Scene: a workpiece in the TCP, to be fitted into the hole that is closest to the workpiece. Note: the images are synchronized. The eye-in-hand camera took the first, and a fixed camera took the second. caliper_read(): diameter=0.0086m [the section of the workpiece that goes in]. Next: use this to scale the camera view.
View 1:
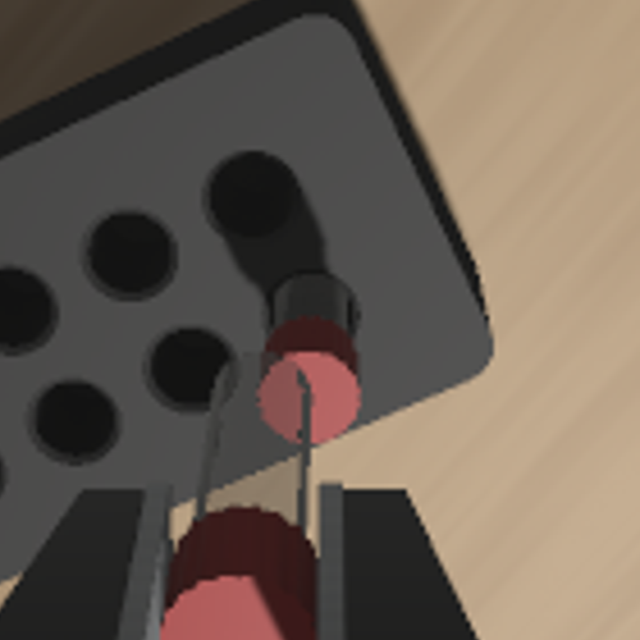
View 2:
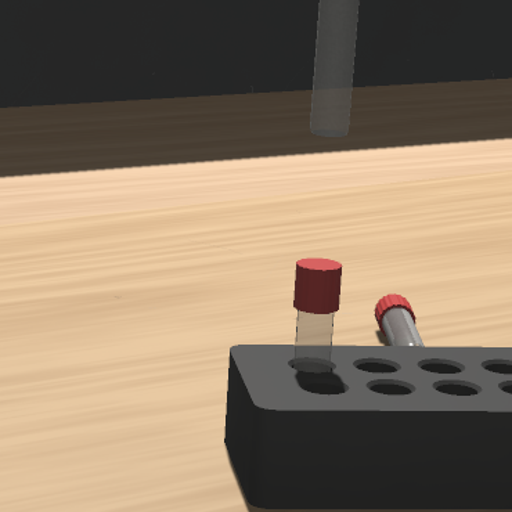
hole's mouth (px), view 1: [251, 199]
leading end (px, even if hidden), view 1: [262, 393]
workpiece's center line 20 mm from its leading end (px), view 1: [253, 492]
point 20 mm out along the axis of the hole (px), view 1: [245, 255]
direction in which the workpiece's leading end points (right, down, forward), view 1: [0.01, -0.40, 0.92]
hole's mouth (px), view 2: [324, 386]
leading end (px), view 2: [328, 133]
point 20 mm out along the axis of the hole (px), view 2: [330, 302]
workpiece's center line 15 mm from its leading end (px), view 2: [334, 66]
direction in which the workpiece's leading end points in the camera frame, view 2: [-0.06, 0.95, 0.30]
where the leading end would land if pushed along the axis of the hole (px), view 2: [310, 385]
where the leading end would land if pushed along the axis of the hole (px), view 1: [277, 194]
